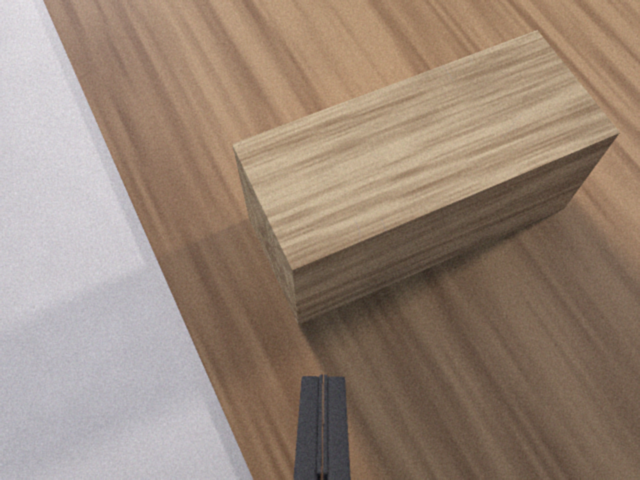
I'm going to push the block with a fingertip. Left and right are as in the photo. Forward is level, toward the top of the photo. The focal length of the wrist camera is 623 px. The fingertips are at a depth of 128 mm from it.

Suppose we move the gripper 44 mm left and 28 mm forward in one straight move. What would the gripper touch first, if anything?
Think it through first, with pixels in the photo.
Path of the gripper's tip: (322, 410) to (126, 284)
Height above the table: 34 mm to 34 mm
Nothing is in the way.
Answer: Nothing
